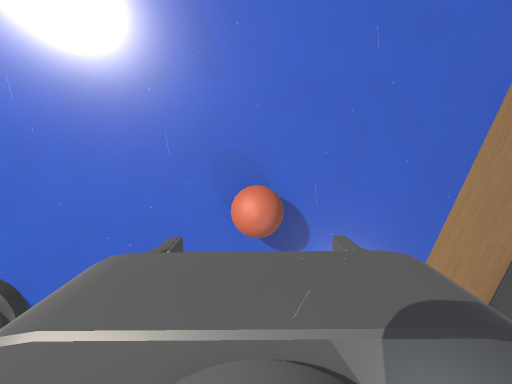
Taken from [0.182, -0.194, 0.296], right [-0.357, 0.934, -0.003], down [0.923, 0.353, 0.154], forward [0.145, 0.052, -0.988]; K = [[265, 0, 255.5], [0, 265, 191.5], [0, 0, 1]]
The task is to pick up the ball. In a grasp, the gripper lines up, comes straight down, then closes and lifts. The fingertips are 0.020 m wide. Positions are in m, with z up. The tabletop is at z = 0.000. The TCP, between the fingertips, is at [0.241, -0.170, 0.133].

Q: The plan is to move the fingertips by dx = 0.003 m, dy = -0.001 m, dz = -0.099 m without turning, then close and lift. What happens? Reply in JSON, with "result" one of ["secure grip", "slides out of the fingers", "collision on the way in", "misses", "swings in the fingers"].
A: {"result": "secure grip"}

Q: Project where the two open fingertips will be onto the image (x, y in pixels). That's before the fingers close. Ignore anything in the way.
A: [208, 217] and [302, 217]

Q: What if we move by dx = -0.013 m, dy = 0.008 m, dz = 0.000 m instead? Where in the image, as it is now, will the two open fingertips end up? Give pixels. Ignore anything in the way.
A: [201, 238] and [351, 237]

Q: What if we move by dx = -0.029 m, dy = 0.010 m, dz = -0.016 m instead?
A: [216, 211] and [355, 209]

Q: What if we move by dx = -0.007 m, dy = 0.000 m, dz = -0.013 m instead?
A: [192, 235] and [330, 234]

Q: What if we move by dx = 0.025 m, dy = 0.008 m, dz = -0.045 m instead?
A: [198, 261] and [313, 260]
